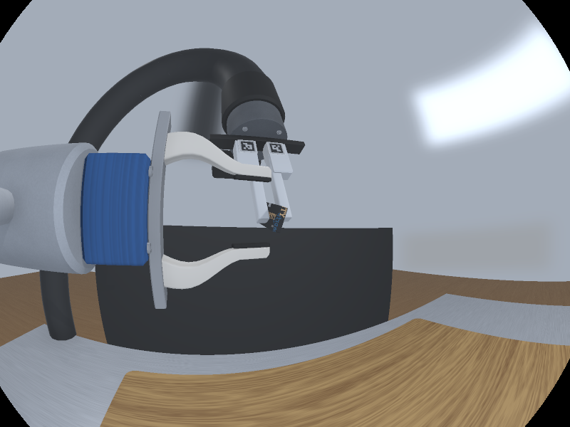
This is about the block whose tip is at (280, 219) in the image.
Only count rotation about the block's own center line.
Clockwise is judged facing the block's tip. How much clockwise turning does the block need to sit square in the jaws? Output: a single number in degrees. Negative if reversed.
-18
